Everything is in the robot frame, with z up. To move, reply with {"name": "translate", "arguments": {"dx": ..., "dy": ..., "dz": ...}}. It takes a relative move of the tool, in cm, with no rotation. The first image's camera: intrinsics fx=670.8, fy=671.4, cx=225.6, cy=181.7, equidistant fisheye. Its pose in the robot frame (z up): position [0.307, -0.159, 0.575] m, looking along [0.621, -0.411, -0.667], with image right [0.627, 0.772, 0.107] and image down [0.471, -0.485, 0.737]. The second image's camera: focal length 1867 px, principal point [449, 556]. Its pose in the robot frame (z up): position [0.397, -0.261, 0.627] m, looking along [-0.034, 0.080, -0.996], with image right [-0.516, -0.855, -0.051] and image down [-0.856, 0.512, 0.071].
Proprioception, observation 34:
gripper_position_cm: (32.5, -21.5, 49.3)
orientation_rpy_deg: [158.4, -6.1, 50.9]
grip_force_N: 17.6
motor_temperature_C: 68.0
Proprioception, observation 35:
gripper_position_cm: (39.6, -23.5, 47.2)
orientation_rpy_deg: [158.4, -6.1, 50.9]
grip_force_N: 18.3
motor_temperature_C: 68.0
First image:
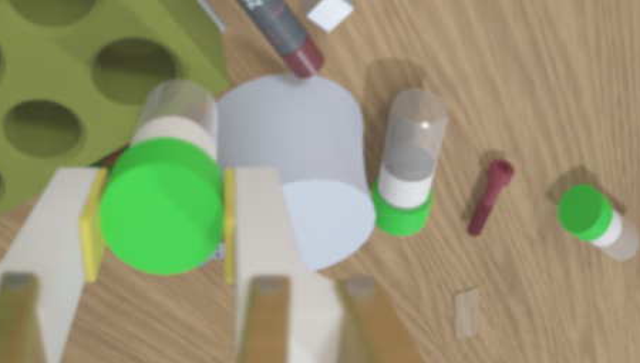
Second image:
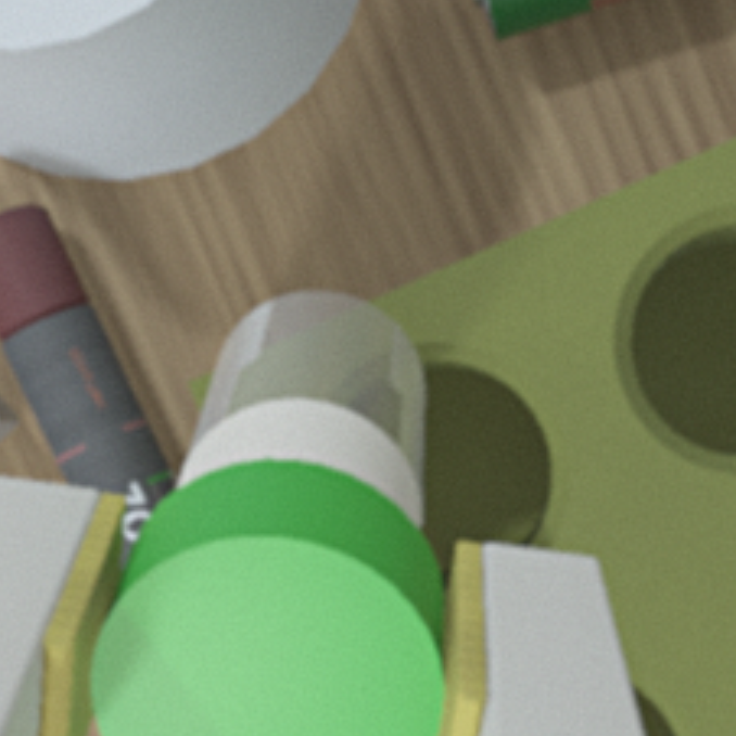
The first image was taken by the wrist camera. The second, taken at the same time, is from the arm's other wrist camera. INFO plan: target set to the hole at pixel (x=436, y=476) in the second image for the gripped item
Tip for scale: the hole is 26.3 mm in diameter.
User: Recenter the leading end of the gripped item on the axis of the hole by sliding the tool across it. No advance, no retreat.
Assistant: {"name": "translate", "arguments": {"dx": -1.5, "dy": -0.5, "dz": 0.0}}

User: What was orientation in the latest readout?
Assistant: [158.4, -6.1, 50.9]
